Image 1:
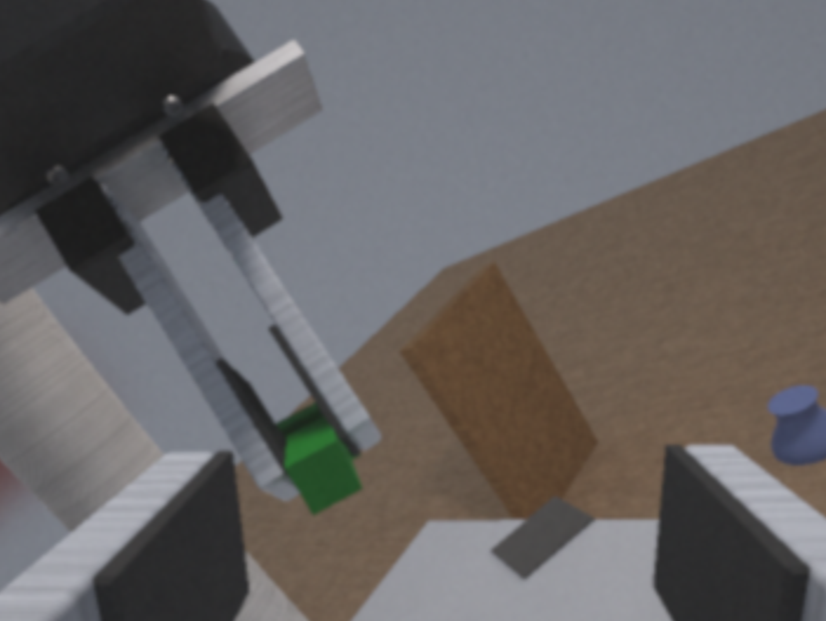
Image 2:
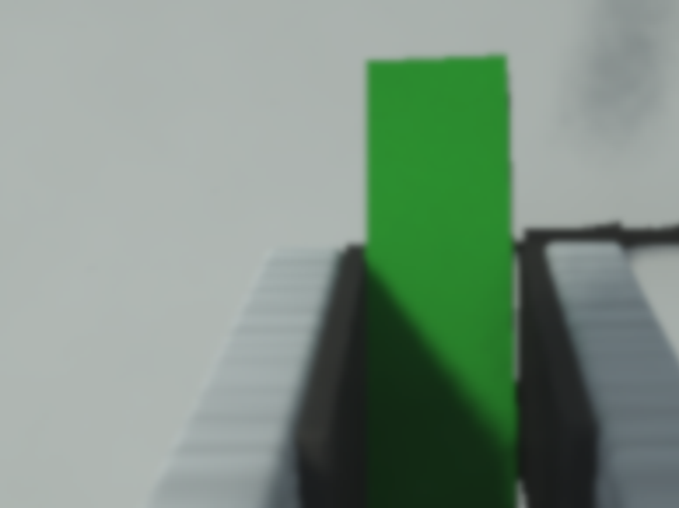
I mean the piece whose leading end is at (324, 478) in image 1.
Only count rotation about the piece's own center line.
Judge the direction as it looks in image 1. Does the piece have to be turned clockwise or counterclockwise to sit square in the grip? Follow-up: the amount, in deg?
Counterclockwise, 5°

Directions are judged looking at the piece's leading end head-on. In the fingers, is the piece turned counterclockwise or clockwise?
Clockwise

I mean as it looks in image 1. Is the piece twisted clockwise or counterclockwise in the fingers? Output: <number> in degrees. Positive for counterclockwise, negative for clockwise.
-5

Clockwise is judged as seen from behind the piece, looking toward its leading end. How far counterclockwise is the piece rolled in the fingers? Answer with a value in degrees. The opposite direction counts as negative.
5
